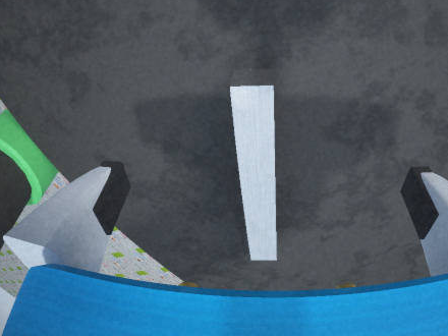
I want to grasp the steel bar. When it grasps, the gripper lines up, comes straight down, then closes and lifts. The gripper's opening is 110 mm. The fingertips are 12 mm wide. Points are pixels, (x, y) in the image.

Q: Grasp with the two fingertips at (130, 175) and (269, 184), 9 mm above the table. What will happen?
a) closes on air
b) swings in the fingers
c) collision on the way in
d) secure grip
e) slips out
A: c
